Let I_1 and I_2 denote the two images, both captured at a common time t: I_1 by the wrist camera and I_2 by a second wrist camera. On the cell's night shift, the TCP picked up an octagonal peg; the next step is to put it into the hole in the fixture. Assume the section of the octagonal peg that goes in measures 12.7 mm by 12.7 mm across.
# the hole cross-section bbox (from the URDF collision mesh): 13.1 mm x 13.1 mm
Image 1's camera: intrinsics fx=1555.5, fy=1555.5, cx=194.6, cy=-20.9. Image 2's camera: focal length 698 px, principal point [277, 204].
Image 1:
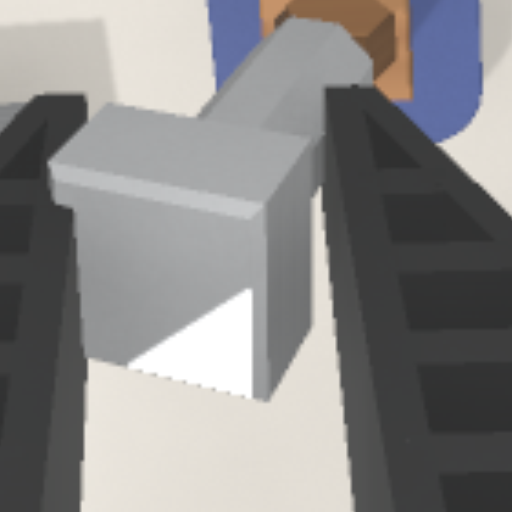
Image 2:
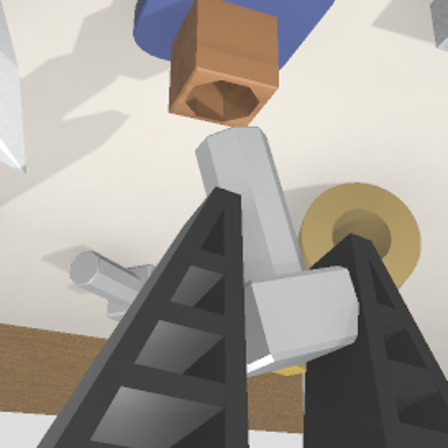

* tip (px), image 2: [230, 141]
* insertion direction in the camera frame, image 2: [-0.02, -0.91, 0.42]

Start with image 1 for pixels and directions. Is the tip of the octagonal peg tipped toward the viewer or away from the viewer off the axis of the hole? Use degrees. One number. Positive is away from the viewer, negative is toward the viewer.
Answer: -2

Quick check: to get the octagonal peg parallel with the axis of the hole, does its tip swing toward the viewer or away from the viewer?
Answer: away
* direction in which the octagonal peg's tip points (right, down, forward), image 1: [0.39, -0.38, 0.84]
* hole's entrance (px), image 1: [335, 39]
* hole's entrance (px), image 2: [222, 101]
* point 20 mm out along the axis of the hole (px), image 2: [221, 197]
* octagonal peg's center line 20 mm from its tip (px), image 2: [258, 243]
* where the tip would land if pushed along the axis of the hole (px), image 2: [230, 103]

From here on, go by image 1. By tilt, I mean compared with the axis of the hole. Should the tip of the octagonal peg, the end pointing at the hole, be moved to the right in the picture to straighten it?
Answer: No

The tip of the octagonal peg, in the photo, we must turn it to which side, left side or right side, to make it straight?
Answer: left
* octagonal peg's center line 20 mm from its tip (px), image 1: [247, 164]
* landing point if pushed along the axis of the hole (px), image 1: [319, 39]
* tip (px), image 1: [316, 73]
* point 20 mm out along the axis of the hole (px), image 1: [327, 126]

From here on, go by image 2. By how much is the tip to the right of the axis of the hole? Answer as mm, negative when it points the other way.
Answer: 1.6

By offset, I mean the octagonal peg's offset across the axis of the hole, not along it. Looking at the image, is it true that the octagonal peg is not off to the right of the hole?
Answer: No
